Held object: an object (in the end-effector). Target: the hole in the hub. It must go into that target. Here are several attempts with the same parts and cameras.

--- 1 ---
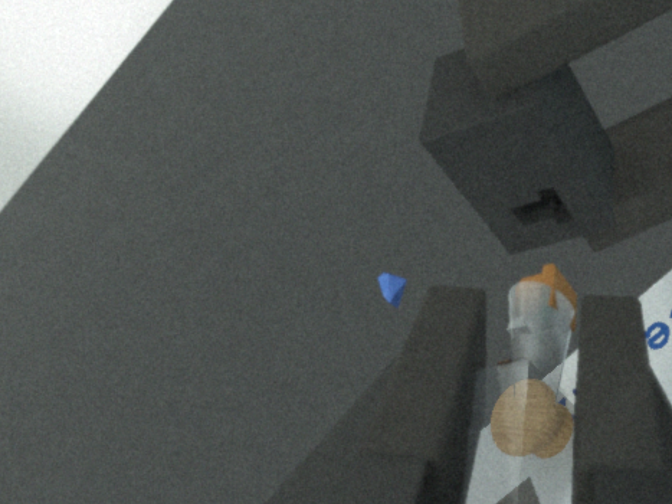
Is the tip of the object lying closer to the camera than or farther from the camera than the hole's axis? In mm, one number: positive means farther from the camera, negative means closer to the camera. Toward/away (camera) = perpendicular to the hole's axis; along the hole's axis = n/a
-0.6
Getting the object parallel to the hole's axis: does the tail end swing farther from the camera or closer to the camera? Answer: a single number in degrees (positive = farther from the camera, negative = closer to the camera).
0
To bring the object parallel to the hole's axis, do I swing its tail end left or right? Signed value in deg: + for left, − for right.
0
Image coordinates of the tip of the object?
[544, 279]
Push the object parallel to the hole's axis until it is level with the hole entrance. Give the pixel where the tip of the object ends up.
[549, 209]
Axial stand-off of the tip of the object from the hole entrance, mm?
13.9 mm

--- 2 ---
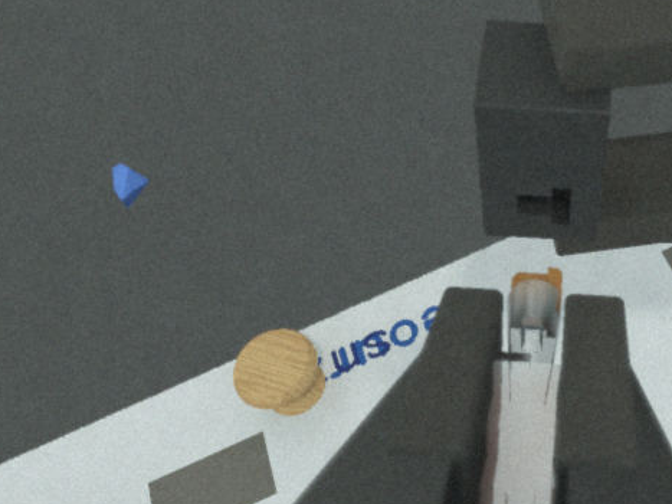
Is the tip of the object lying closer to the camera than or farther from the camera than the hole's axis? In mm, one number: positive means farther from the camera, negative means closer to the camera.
0.0
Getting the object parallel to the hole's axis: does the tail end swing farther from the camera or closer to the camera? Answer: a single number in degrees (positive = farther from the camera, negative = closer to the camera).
0
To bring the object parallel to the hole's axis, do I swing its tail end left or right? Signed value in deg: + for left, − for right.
0
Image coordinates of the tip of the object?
[537, 278]
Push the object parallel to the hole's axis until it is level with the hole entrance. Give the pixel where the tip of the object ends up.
[543, 206]
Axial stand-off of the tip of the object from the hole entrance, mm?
14.5 mm

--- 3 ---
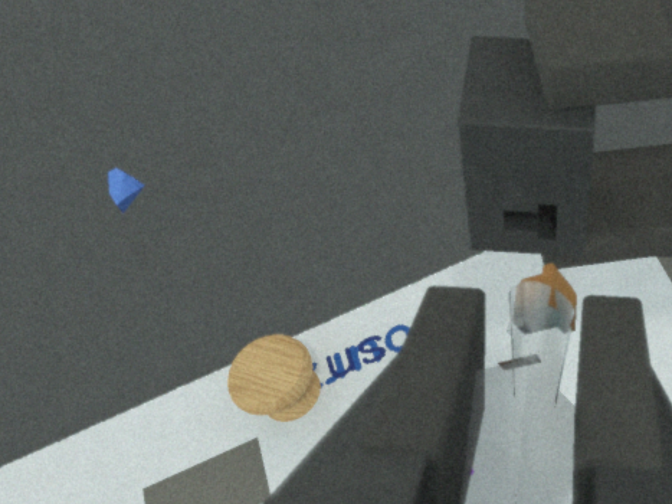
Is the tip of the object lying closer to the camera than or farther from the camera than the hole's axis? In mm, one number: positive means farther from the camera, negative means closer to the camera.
-1.0
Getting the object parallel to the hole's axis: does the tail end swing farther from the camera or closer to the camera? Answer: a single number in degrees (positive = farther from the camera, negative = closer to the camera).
0
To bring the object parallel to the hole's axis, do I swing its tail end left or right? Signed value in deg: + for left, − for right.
0
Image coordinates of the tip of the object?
[544, 279]
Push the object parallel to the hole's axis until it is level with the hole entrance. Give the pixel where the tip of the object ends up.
[548, 218]
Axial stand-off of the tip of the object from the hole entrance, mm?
11.9 mm

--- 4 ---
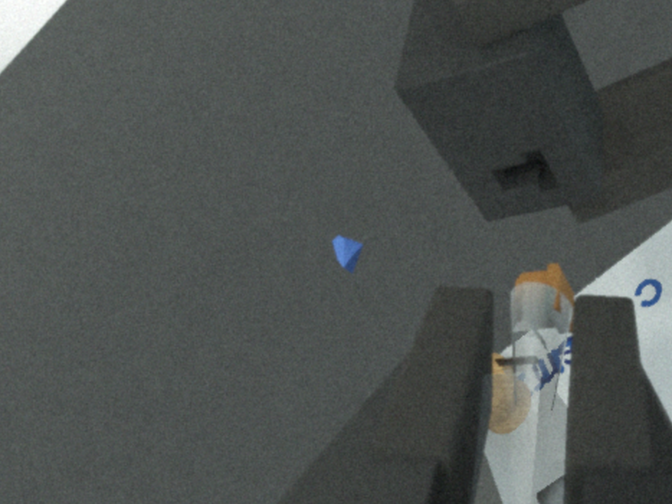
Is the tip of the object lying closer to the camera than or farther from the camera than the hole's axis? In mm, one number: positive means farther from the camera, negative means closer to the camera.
9.0
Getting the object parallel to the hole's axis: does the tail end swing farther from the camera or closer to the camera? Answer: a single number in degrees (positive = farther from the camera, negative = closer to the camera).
-3
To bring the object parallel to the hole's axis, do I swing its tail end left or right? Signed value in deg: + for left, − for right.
0
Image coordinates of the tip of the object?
[544, 275]
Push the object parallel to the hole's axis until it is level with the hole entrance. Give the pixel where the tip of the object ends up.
[548, 217]
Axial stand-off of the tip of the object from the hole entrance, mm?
11.3 mm

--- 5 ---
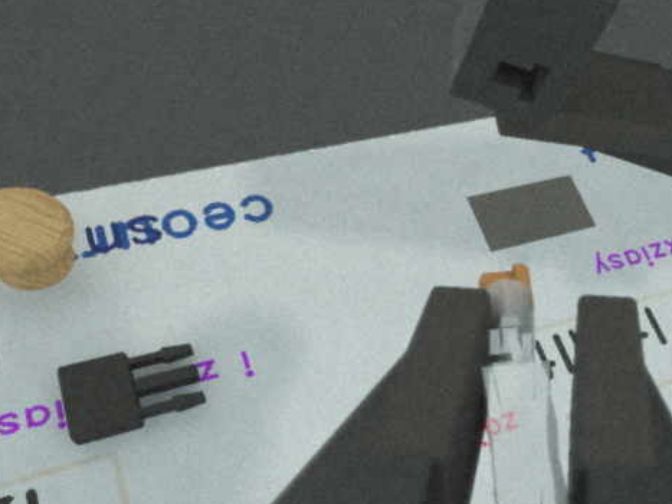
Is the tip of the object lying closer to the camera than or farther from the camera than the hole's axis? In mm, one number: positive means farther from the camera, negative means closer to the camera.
3.5
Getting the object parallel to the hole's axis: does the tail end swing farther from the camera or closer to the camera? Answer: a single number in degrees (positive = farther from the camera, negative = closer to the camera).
-1
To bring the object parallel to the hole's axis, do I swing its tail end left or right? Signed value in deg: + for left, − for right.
7
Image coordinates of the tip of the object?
[503, 276]
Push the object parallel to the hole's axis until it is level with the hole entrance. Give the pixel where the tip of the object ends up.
[510, 94]
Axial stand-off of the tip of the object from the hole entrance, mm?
39.8 mm
